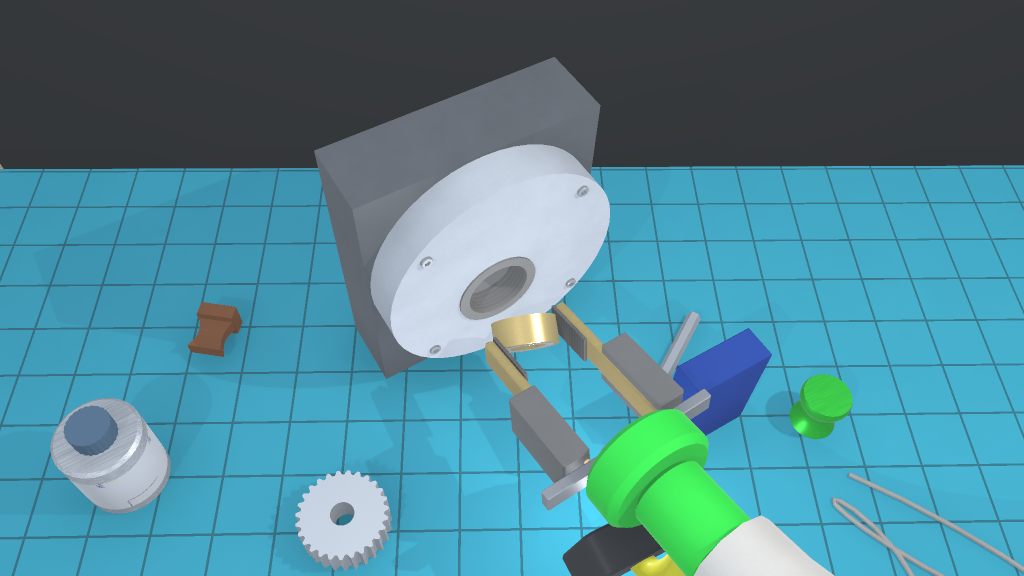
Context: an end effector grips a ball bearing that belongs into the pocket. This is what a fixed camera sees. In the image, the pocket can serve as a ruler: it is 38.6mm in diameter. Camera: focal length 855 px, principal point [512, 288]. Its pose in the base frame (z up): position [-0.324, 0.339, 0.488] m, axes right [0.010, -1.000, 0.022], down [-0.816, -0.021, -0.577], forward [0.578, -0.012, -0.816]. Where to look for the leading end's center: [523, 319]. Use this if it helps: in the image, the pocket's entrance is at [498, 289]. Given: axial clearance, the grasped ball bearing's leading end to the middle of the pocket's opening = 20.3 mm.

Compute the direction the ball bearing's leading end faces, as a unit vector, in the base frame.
[0.89, 0.17, 0.41]

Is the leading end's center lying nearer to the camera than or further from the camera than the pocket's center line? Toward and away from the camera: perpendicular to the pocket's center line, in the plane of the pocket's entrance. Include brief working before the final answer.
Leading end at [523, 319], pocket at [498, 289]
Gap along the axis ≈ 20.3 mm
Pushed straight in, it lands at [505, 294]
Its miss has a component of 8.0 px further from the camera
Scale that way ≈ 0.83 px/mm
Offset = 8.0 / 0.83 = 9.6 mm
=> further

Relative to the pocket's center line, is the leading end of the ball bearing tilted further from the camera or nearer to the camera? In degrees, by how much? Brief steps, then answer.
If it were straight, the ball bearing would be seen about 63° from end-on
It's seen about 82° from end-on
Its tail end leans 82 - 63 = 19° further from the camera, so its leading end points nearer to the camera
=> nearer, 19°

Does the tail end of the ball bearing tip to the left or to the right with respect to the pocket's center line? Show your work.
Leading end at [523, 319]
10 mm back along its center line: [525, 336]
If it were straight, that would be at [532, 332]
The difference has a component of 7.9 px to the left
At about 1.74 px/mm, that's 7.9 / 1.74 = 4.5 mm
Its tail end leans asin(4.5 / 10) = 27° that way, so its leading end points to the right
=> left

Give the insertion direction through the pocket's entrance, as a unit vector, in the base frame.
[0.85, 0.53, 0.00]

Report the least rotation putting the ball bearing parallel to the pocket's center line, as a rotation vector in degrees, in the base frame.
[-13, 21, 20]

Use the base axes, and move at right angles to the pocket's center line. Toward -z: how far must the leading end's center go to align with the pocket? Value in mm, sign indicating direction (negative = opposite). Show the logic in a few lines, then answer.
Move to the right ≈ -1.3 mm, along [0.49, -0.80, 0.35]
Move further from the camera ≈ -9.6 mm, along [0.18, -0.29, -0.94]
z: -1.3 × 0.35 + -9.6 × -0.94 = 8.6 mm
=> -8.6
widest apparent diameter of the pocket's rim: 66 px
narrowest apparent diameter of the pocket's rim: 33 px
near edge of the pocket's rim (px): [488, 276]
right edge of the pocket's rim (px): [525, 270]
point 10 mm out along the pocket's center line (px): [507, 302]
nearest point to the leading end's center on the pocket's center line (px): [516, 315]
